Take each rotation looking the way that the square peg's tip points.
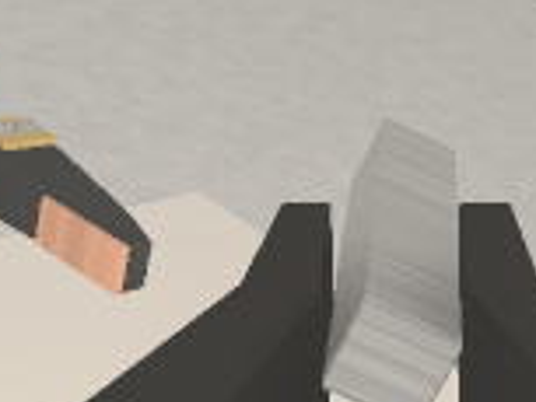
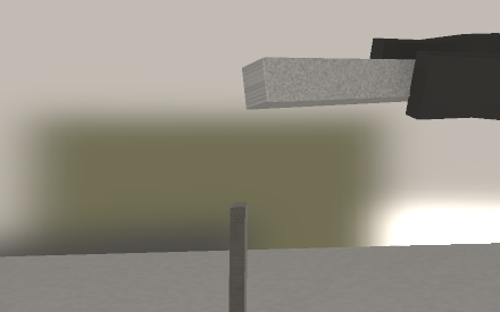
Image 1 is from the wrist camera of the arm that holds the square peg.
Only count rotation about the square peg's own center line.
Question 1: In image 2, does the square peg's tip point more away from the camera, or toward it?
toward
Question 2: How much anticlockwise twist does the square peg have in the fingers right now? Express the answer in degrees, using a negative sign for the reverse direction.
-26
